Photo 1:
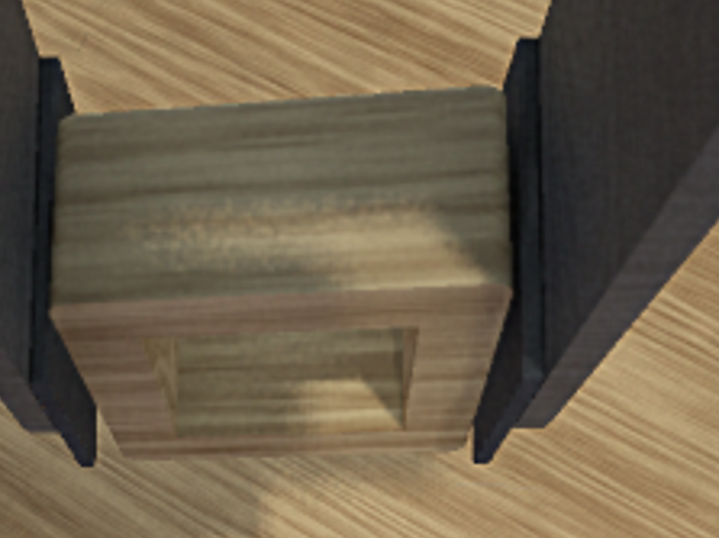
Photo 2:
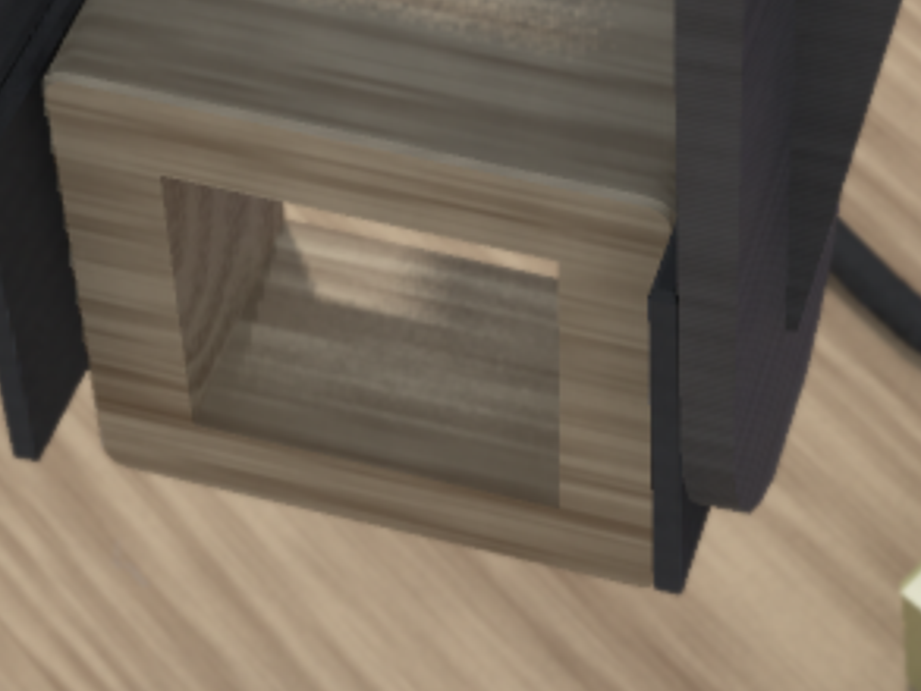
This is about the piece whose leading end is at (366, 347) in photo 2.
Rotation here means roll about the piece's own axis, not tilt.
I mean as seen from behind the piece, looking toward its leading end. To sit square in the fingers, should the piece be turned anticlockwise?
no

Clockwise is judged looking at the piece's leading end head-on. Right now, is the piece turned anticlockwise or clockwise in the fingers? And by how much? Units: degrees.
3° clockwise

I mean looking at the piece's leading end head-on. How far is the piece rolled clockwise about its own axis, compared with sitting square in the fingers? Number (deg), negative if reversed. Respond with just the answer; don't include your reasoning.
3
